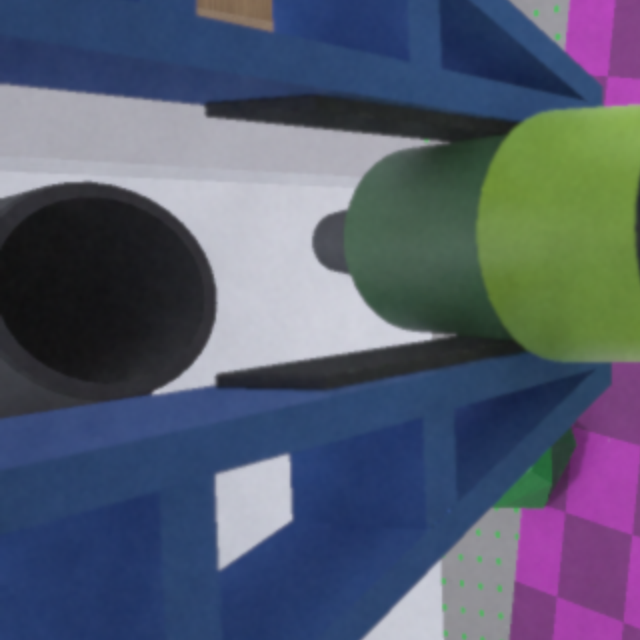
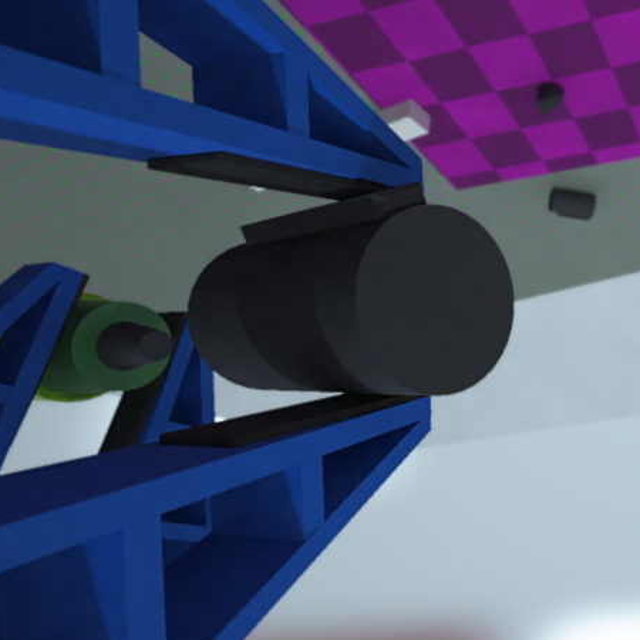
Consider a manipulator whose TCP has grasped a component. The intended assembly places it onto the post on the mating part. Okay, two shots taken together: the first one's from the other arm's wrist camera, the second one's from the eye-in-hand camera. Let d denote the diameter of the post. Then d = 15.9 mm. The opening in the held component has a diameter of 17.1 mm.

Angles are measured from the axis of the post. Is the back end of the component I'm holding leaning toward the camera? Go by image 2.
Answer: Yes.
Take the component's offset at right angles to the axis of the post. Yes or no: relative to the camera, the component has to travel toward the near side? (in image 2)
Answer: No
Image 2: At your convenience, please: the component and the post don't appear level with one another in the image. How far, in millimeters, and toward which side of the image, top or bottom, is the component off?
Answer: Toward the top, 4 mm
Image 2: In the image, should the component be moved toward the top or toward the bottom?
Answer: Bottom
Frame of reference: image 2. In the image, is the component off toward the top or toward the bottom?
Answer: Top
